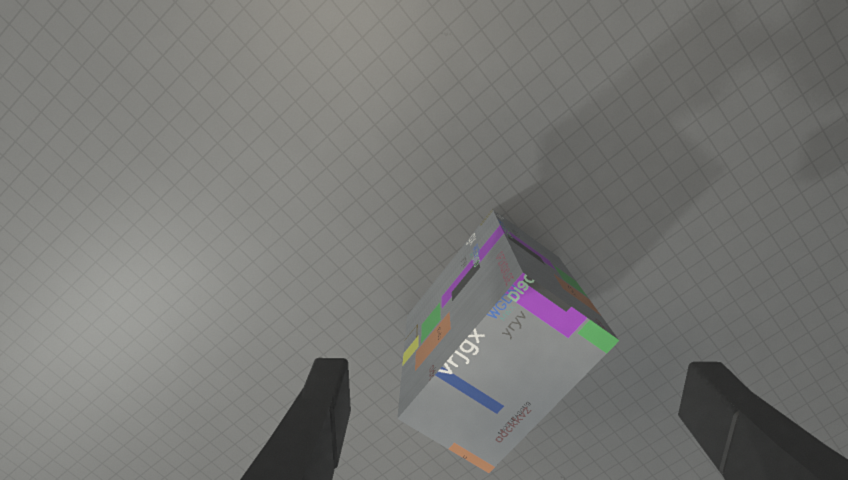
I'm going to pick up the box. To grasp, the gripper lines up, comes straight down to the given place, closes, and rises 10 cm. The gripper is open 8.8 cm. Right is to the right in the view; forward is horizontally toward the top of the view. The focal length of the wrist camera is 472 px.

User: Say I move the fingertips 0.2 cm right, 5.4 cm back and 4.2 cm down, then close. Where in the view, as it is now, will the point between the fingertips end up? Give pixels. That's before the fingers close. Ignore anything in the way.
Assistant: (493, 438)

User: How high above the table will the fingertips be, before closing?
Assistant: 4.1 cm

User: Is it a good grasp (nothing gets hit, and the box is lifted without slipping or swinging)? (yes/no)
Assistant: no

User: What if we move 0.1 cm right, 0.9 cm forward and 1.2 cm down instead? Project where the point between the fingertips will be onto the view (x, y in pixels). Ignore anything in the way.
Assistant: (512, 334)

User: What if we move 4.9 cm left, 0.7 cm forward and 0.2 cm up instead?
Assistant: (328, 367)
